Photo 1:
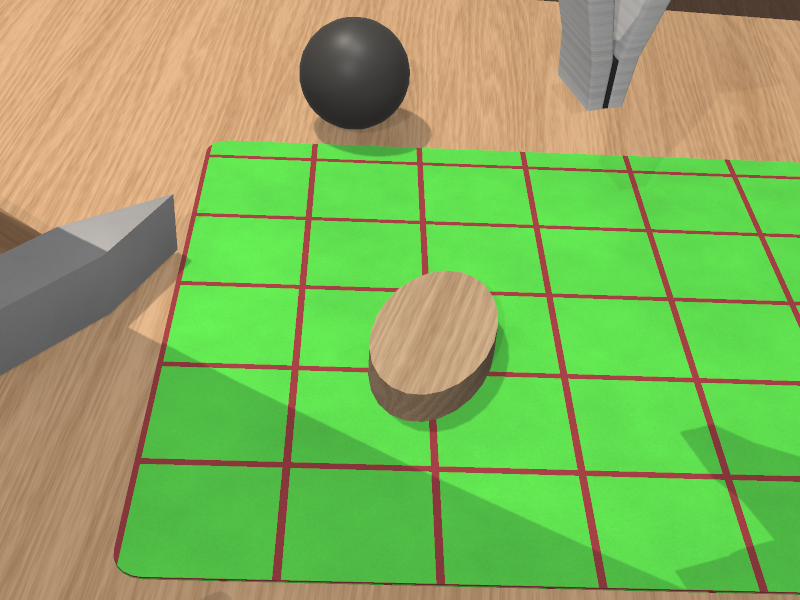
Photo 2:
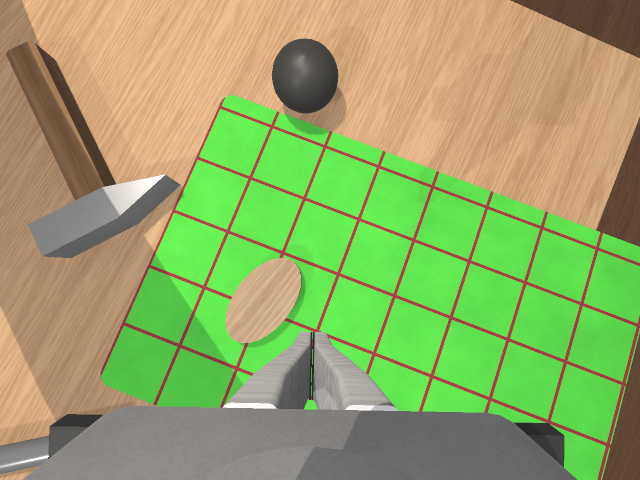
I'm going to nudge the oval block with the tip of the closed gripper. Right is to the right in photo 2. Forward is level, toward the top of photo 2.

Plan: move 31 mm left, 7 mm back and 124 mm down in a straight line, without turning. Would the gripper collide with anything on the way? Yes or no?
Yes
